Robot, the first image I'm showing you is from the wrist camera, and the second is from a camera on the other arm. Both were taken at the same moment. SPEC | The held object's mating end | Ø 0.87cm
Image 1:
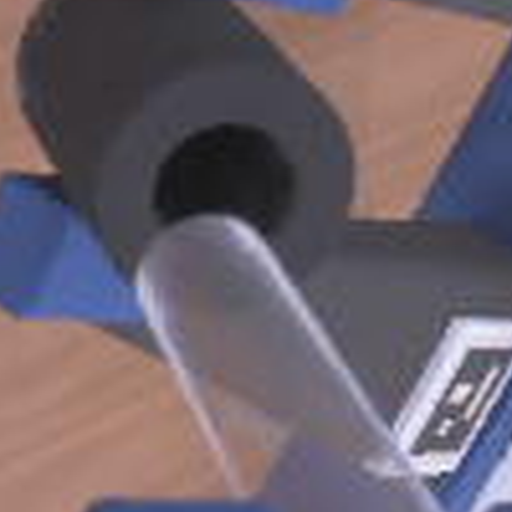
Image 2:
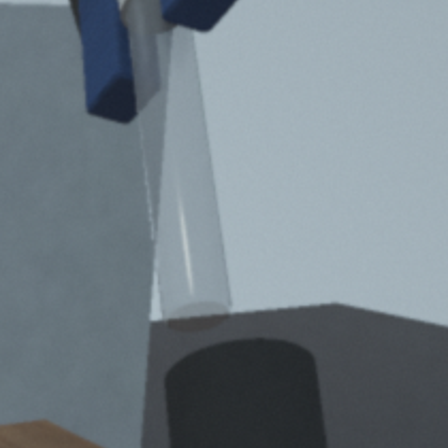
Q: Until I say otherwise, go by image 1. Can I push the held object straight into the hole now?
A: Not yet. Shift the held object 0.33 cm right and 0.27 cm up in the image. Then slide it straight in.
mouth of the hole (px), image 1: x=224, y=192
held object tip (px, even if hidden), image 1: x=200, y=273
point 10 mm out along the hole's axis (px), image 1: x=260, y=240
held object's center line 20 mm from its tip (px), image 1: x=271, y=394
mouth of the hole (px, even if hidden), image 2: x=238, y=371
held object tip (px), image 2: x=197, y=317
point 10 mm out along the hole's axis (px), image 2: x=230, y=300
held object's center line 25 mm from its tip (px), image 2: x=176, y=155
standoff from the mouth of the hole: 0.87 cm
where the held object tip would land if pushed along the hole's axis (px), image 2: x=203, y=378
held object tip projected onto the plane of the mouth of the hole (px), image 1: x=171, y=230
